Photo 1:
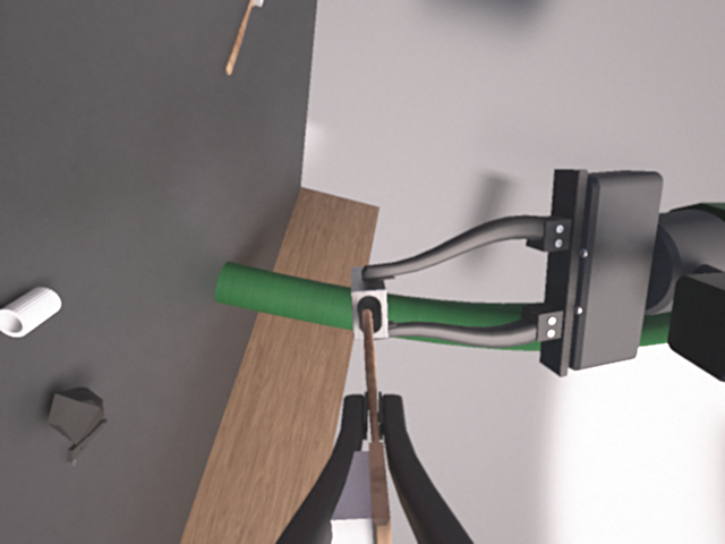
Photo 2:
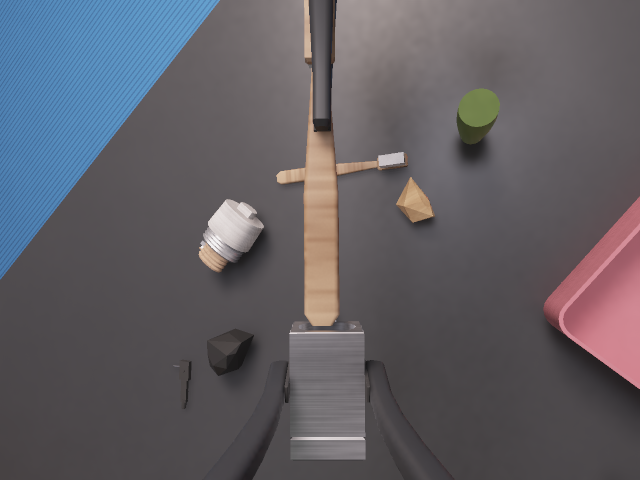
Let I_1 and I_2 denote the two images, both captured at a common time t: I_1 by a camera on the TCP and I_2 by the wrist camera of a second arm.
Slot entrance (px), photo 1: (369, 315)
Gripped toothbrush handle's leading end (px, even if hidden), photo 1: (367, 318)
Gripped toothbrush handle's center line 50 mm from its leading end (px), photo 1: (370, 369)
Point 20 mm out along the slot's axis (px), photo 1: (371, 332)
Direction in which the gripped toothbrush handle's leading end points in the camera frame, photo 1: [-0.02, -0.28, 0.96]
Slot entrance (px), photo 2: (326, 326)
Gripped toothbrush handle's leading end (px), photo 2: (322, 325)
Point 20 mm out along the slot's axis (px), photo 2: (326, 271)
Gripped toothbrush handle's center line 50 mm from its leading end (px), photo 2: (321, 189)
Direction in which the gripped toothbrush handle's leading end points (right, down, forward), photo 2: [0.01, 1.00, 0.00]
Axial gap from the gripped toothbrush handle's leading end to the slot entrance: 0.2 mm
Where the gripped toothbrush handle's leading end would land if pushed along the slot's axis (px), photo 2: (322, 325)
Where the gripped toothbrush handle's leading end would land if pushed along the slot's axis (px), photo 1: (367, 318)

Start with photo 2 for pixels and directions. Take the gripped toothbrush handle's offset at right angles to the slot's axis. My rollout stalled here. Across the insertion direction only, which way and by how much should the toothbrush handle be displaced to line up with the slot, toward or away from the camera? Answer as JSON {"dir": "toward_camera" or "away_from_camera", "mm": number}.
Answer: {"dir": "toward_camera", "mm": 1.4}

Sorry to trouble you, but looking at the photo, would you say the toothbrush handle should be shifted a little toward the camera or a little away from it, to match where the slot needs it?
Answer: toward

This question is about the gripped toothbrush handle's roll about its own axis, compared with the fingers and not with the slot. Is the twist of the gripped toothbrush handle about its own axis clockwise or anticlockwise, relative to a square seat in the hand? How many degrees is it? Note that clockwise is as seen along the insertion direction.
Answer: Anticlockwise, 2°

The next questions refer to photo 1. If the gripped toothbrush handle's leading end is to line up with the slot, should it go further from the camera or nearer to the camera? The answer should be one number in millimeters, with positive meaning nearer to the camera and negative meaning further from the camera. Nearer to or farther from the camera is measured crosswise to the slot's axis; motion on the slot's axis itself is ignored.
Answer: 1.6
